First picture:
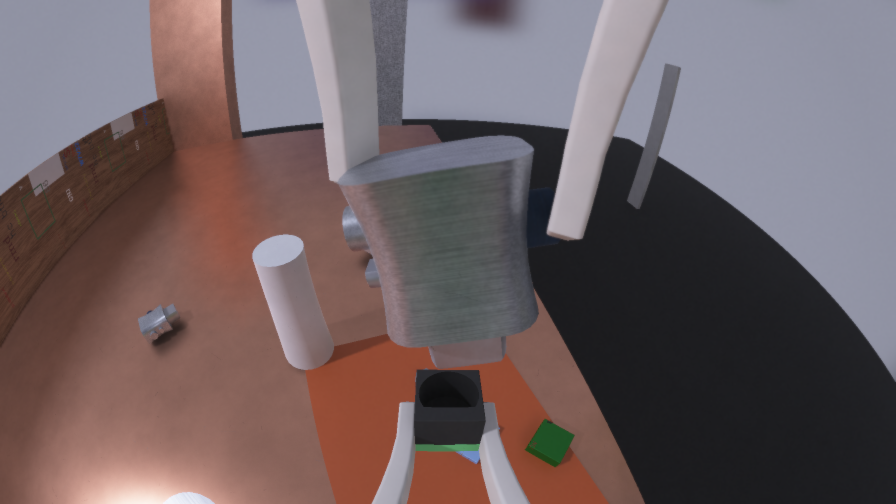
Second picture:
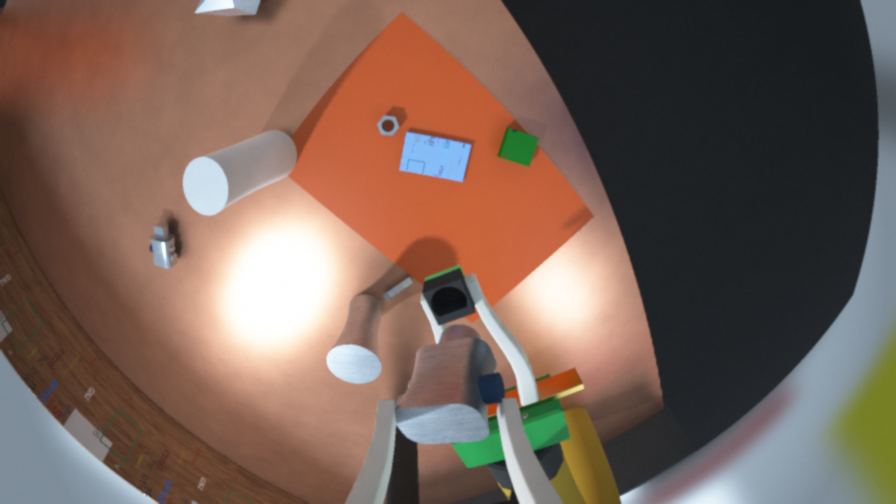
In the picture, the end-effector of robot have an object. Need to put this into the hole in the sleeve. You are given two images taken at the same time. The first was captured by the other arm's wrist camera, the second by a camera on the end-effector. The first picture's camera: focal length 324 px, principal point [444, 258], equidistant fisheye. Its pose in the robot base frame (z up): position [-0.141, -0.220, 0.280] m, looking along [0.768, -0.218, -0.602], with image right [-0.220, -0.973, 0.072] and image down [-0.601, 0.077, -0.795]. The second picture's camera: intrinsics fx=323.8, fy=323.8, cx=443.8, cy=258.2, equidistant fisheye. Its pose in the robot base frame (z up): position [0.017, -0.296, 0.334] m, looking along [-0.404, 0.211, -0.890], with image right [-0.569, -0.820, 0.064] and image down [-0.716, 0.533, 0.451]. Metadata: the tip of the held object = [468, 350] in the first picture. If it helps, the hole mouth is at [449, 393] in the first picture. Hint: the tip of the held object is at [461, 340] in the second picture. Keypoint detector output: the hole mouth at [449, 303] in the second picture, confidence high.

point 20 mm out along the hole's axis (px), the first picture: [451, 357]
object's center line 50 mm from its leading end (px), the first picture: [439, 184]
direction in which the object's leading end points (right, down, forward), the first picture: [0.16, 0.85, 0.50]
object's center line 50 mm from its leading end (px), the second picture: [442, 413]
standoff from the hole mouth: 31.5 mm
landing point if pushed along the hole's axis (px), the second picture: [460, 311]
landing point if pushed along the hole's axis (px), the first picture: [461, 410]
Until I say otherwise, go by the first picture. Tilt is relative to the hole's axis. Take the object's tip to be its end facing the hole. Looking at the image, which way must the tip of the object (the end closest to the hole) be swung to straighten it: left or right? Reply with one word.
left
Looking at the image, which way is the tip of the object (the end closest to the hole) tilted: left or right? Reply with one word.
right
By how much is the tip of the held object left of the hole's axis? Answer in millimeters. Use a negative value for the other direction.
-5.0
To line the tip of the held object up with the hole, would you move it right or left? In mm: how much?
left, 5.0 mm
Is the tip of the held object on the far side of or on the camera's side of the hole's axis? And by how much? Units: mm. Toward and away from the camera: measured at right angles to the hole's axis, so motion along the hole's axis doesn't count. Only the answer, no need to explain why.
camera's side, 7.5 mm
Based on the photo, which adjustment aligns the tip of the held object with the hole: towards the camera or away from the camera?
away
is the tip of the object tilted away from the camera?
yes
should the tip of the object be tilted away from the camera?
no
